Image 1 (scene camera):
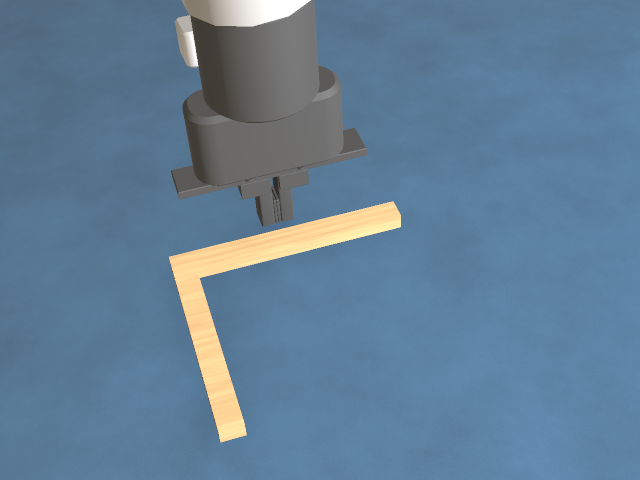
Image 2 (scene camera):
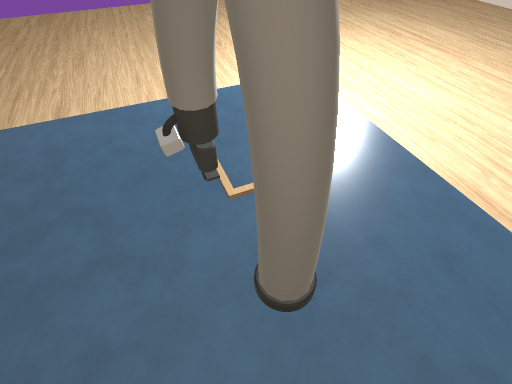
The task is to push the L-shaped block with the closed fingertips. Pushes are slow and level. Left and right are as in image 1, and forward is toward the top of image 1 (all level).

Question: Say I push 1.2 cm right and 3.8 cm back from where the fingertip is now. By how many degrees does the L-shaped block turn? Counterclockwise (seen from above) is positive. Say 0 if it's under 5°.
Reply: -8
